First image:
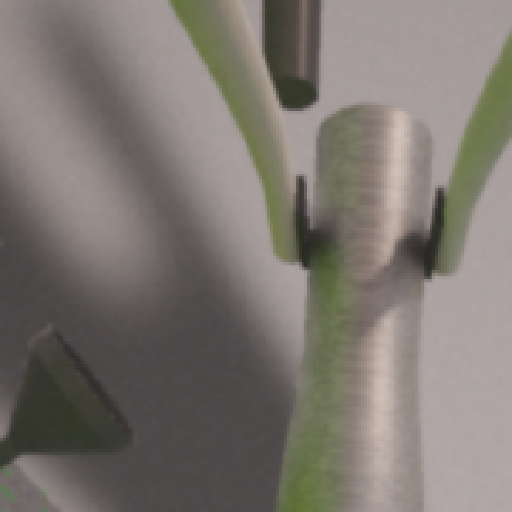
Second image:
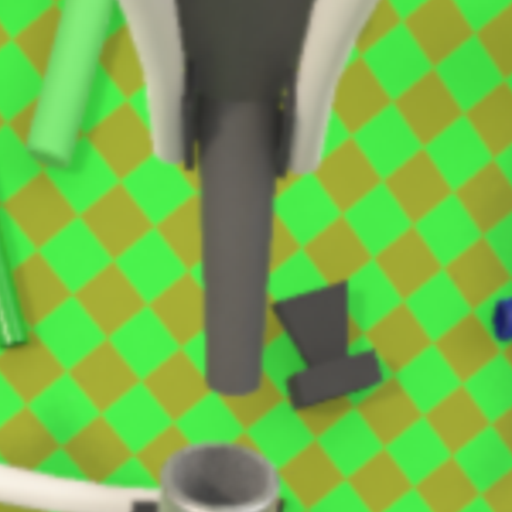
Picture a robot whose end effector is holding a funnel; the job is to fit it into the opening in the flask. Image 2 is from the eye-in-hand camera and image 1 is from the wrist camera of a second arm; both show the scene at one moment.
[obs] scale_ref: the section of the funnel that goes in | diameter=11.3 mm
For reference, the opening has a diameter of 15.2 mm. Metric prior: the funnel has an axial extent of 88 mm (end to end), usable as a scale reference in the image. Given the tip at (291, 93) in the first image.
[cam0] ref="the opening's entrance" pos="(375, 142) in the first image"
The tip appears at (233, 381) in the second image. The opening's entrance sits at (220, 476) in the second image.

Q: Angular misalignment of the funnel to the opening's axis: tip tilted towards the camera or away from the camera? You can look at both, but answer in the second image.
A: Towards
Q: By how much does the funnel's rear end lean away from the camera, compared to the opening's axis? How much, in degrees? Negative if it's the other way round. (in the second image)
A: 2
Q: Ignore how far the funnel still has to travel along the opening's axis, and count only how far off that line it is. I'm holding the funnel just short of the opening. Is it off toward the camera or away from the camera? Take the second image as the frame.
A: It's off away from the camera.
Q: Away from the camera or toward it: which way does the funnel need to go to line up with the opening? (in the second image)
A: toward
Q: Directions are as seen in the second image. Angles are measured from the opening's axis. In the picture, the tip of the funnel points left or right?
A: right
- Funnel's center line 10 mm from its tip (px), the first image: (291, 26)
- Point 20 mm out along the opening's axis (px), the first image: (384, 9)
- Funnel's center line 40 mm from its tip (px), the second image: (239, 102)
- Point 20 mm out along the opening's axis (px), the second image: (228, 361)
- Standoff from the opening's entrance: 7.9 mm
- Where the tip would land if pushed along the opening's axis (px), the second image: (230, 423)
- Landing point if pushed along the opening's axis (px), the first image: (288, 144)
